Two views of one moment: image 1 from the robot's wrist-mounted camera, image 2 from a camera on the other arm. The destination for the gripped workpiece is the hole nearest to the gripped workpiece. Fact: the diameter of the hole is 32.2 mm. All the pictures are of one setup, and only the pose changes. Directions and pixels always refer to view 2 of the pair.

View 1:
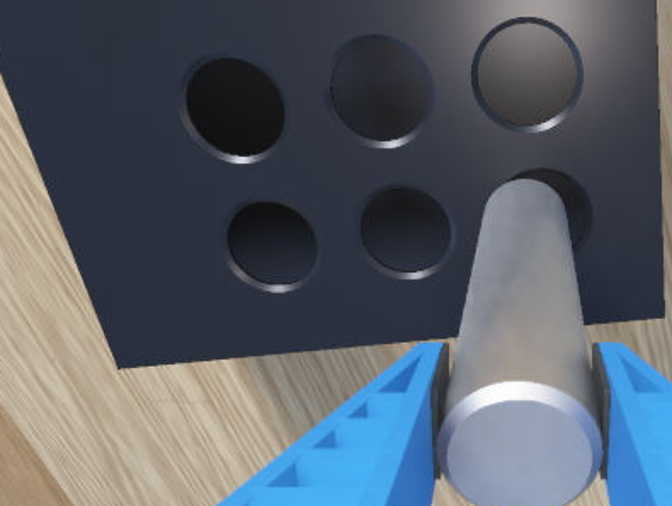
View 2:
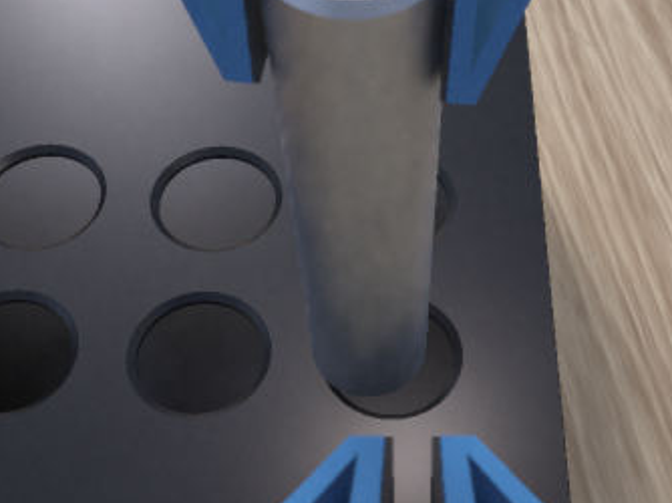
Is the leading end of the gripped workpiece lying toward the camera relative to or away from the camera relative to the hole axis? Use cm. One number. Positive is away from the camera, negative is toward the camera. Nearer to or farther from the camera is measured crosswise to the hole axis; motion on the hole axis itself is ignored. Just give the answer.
0.1
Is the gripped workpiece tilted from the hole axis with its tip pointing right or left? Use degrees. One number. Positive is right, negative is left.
1
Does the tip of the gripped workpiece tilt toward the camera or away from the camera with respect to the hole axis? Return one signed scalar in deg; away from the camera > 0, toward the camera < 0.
0
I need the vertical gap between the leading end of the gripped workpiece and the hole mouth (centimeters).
0.0

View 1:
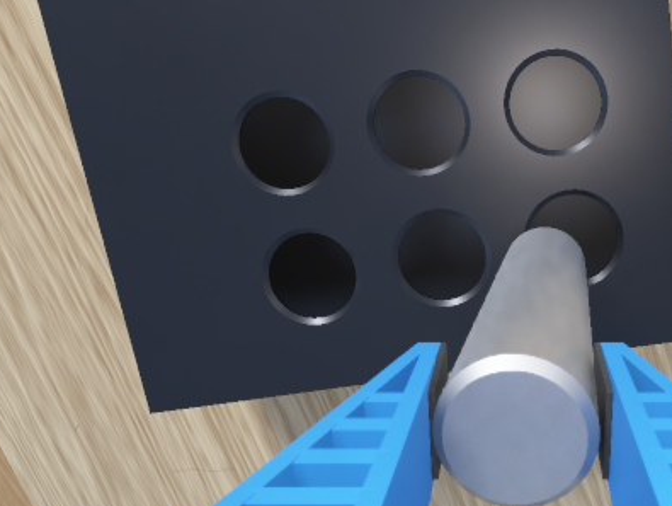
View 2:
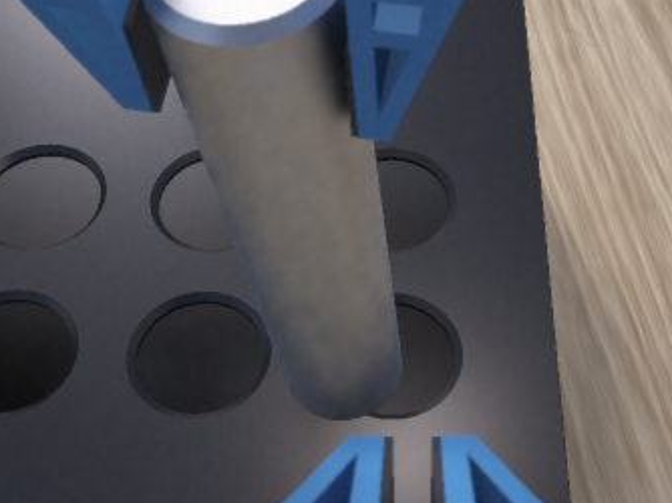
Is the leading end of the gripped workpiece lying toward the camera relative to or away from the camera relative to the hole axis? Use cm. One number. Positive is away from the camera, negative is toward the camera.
-0.7
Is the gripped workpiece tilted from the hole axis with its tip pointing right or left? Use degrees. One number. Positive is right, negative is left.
5
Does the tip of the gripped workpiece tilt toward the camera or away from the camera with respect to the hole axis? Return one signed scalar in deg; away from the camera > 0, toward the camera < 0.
1
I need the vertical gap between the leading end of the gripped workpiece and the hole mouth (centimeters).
0.5

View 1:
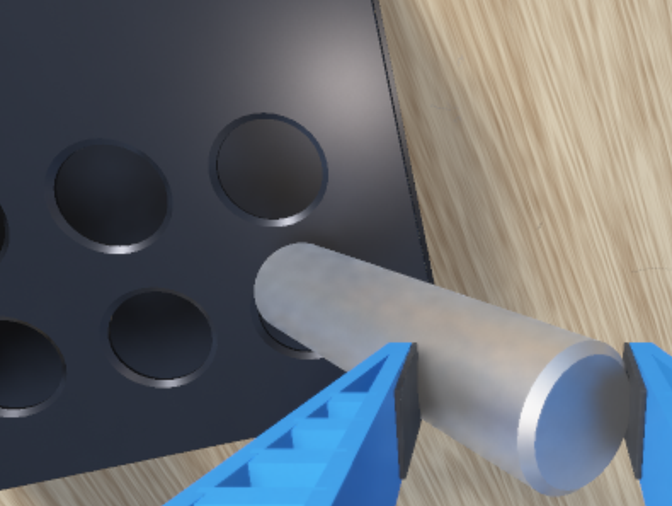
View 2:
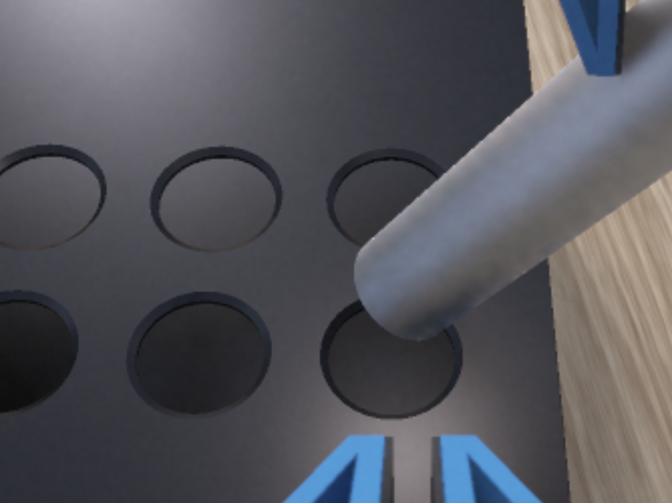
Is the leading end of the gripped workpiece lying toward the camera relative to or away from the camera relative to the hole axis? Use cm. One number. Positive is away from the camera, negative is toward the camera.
1.2
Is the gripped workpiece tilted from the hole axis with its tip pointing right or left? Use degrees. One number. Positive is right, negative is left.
-32
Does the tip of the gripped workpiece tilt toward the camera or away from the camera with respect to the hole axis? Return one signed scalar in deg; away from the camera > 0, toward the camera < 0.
-1
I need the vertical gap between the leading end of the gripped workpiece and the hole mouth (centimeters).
1.0
